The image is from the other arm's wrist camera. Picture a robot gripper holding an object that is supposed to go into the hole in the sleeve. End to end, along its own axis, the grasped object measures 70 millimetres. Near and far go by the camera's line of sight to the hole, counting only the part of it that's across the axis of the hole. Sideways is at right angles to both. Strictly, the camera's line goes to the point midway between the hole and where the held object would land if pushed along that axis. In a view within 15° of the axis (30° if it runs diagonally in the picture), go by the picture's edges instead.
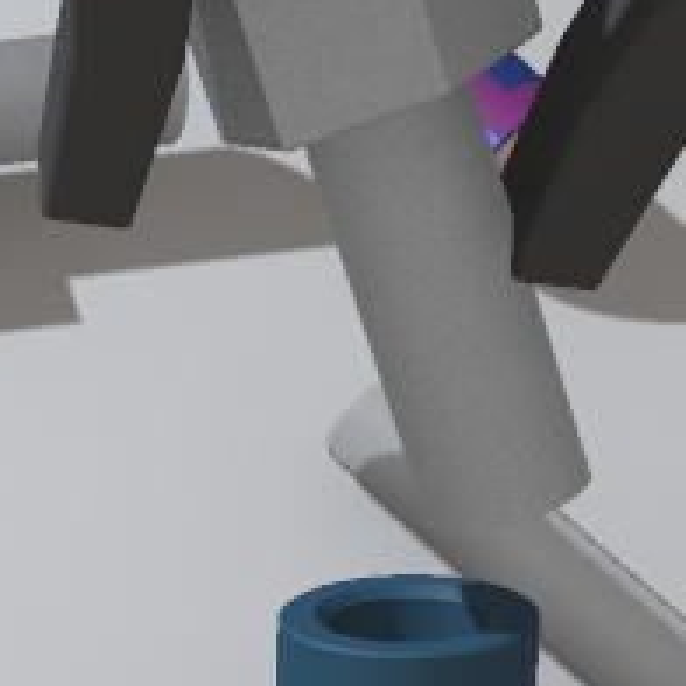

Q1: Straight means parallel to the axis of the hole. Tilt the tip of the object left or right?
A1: Left
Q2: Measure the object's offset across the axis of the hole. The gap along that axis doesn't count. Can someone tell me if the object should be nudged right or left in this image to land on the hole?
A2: It should be nudged left.
